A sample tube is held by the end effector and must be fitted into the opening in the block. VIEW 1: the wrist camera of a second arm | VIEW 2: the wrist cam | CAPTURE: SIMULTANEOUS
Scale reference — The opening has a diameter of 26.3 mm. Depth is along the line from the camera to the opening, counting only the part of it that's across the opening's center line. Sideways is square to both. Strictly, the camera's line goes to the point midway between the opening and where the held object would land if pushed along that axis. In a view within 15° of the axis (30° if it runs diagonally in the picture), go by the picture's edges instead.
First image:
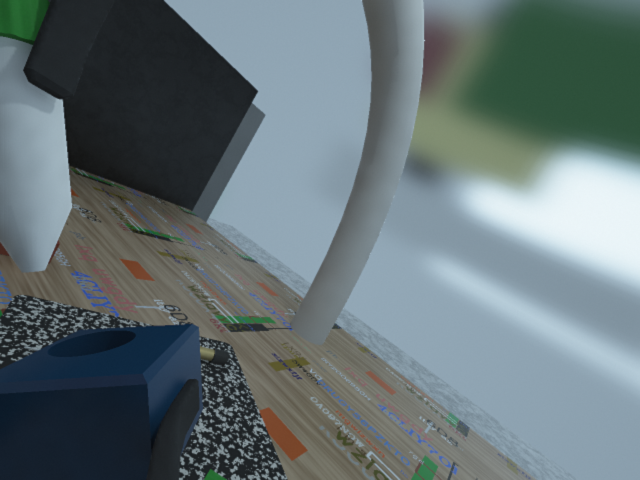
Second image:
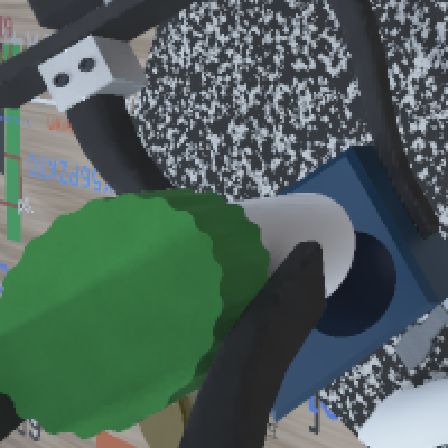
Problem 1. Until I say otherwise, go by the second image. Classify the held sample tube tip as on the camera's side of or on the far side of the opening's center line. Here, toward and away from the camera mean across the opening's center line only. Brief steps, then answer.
The second image: tip at (333, 238), opening at (347, 283)
The first image: tip at (33, 271), opening at (94, 342)
Let g be the gap along the axis, d the offset away from the second image's camera, and s the offset downward in the second image
s ≈ -11.4 mm
In the second image it looks -0.3 mm out along the axis: 0.35 g + 0.93 d + 0.06 s = -0.3
In the first image it looks 26.3 mm out along the axis: 0.96 g - 0.19 d + 0.2 s = 26.3
Solving: g = 27.8 mm, d = -10.0 mm
Final answer: camera's side
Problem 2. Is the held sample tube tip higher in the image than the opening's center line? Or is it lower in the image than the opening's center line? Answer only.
higher
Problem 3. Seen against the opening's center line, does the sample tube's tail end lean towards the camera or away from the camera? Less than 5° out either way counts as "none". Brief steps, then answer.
If it were straight, the sample tube would be seen about 21° from end-on
It's seen about 19° from end-on
Its tail end leans 21 - 19 = 2° towards the camera, so its tip points away from the camera
Final answer: none
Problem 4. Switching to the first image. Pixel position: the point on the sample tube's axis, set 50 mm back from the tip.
(19, 116)
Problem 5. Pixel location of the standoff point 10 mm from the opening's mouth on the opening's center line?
(92, 315)
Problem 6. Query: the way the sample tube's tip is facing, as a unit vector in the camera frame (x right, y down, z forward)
[0.05, 1.00, 0.05]
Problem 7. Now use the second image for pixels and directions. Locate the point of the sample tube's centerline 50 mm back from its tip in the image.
(233, 270)
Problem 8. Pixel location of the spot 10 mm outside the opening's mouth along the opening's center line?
(333, 290)
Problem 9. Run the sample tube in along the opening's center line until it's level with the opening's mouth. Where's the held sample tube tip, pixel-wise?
(371, 226)
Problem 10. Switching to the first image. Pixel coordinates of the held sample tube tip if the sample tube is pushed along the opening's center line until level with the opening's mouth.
(39, 353)
